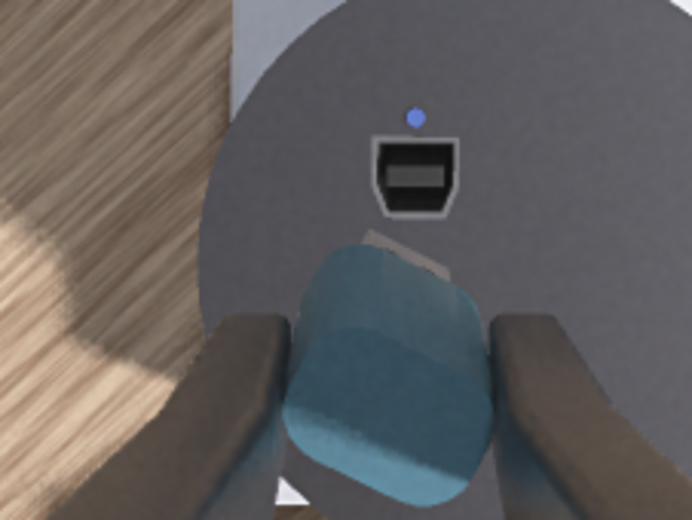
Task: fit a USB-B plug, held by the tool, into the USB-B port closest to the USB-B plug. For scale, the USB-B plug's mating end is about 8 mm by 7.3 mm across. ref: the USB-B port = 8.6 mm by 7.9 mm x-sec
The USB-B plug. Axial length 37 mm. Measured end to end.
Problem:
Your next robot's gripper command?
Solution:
Swing the USB-B plug's rear end 4 deg to the left and 4 deg toward the top of the picture, pivoting on its tip. Turn it 27 deg anticlockwise, as seen from its rear end. Move the USB-B plug 0.0047 m toward the top of the picture. Then push it straight in.
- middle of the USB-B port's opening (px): (415, 177)
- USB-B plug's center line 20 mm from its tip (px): (389, 347)
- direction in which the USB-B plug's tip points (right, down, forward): [-0.04, -0.10, 0.99]

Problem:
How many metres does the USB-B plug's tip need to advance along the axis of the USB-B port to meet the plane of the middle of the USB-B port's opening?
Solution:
Unclear from nearly end-on: about 0.0330 to 0.0540 m. A side view would help.
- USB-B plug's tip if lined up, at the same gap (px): (388, 232)
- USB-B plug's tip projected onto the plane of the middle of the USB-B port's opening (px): (416, 218)
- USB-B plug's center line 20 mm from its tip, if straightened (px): (371, 329)
